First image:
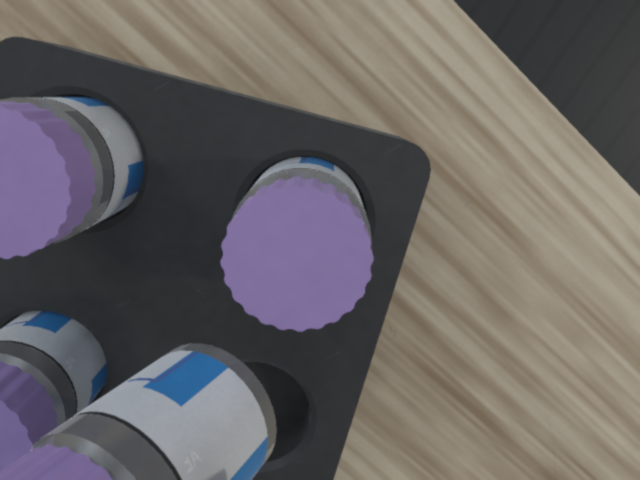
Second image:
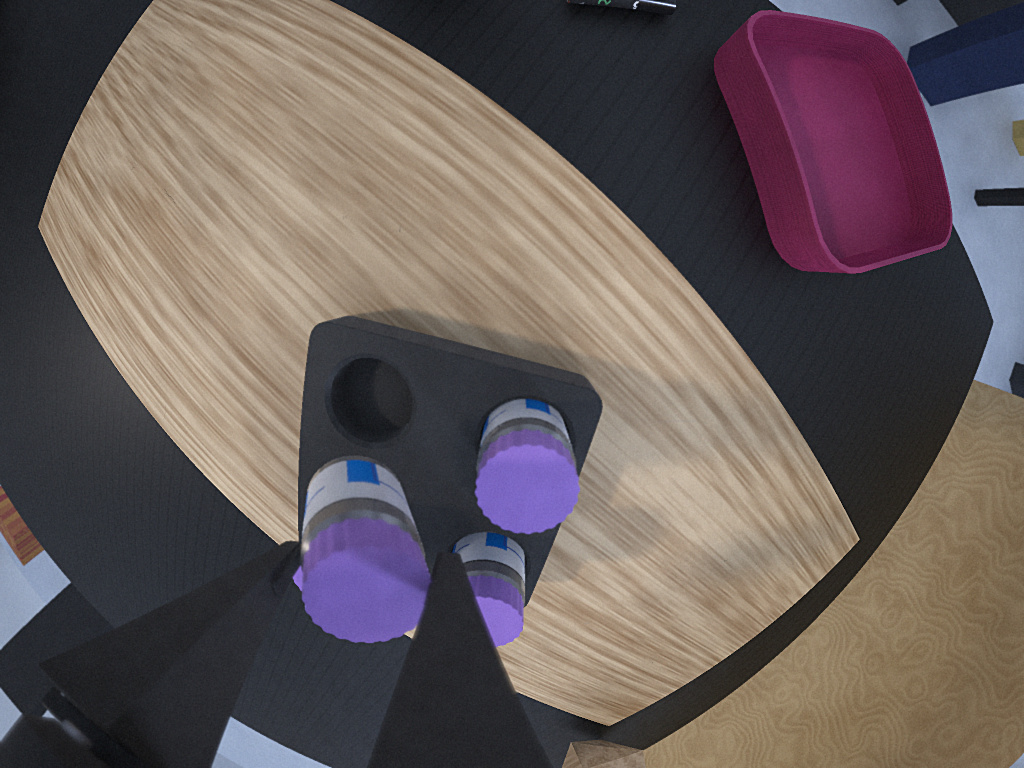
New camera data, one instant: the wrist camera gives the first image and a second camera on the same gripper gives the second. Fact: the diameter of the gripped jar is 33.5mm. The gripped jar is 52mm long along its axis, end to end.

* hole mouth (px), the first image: (252, 417)
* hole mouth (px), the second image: (368, 403)
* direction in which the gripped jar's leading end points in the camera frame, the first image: [0.41, -0.26, 0.87]
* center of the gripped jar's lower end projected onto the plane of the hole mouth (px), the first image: (239, 345)
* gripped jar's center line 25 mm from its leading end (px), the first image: (143, 473)
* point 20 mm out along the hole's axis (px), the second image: (349, 420)
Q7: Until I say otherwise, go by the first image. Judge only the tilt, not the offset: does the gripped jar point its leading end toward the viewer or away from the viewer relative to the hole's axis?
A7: toward
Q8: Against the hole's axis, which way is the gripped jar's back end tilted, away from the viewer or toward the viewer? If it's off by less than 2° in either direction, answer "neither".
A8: away
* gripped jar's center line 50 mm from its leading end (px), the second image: (368, 595)
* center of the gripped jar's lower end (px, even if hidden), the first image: (218, 405)
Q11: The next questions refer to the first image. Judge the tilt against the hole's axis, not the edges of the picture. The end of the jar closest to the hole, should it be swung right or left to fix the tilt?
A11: It should be swung left.
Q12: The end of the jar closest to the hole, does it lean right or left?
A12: It leans right.
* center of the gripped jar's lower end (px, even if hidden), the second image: (355, 498)
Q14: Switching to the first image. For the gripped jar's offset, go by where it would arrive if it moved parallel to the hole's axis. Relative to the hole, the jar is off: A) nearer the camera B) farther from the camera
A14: A
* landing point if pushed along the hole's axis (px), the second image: (382, 459)
